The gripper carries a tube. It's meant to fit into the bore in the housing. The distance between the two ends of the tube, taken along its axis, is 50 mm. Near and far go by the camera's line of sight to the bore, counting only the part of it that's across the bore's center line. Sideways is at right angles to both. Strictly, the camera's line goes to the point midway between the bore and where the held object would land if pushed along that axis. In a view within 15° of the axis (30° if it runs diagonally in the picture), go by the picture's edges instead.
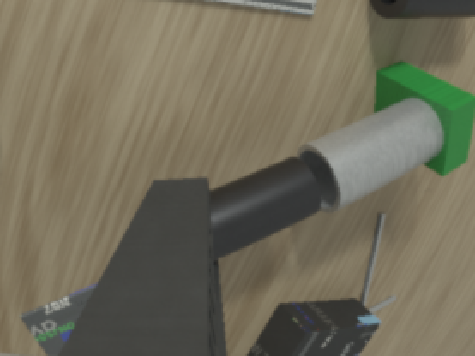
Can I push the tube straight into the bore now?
Yes. It's lined up and straight, so push it straight in.
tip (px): (302, 185)
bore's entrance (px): (316, 179)
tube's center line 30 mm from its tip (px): (216, 223)
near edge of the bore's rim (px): (331, 172)
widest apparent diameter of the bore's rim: 63 px
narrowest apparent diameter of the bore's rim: 30 px
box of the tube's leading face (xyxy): [284, 156, 321, 214]
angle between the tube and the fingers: 62°
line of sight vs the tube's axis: 64°
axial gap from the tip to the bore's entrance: 6 mm
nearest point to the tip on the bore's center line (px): (302, 186)
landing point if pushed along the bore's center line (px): (316, 179)
